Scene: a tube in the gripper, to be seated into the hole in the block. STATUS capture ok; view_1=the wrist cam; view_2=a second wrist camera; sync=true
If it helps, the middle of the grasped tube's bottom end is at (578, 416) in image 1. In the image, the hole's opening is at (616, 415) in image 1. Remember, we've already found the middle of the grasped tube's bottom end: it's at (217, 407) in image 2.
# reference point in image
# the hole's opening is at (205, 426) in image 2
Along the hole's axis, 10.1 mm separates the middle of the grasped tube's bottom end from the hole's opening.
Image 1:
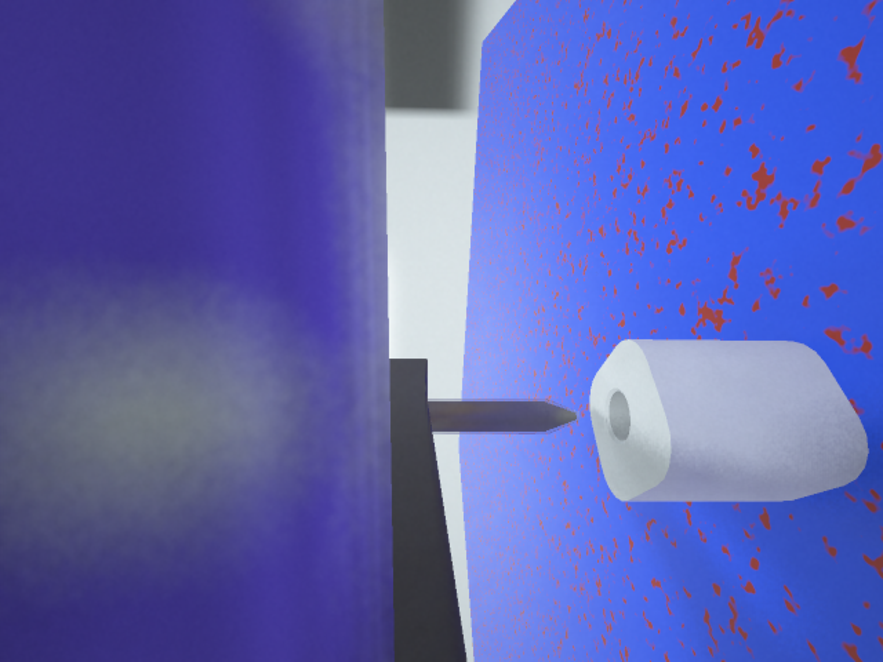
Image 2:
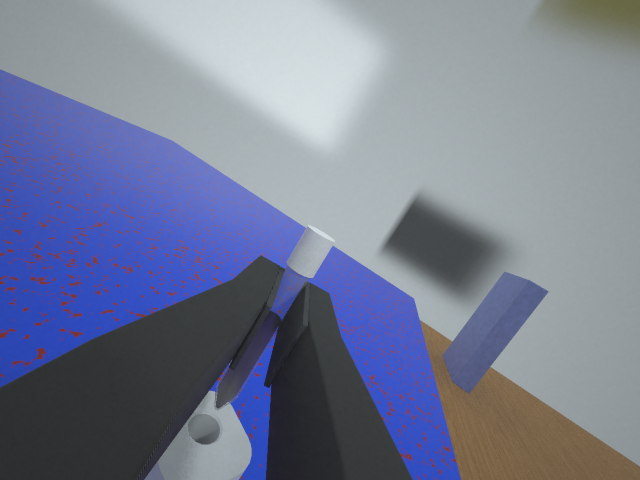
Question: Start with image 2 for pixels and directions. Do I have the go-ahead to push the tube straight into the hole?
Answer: Yes. It's lined up and straight, so guide it straight in.
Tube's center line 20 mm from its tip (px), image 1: (500, 416)
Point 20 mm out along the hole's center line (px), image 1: (539, 415)
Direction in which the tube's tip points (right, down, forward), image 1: [1.00, 0.00, 0.02]
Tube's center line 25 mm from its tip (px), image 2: (248, 355)
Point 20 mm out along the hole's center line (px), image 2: (229, 386)
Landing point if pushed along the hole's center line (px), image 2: (204, 428)
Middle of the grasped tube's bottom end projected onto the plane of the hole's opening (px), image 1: (617, 416)
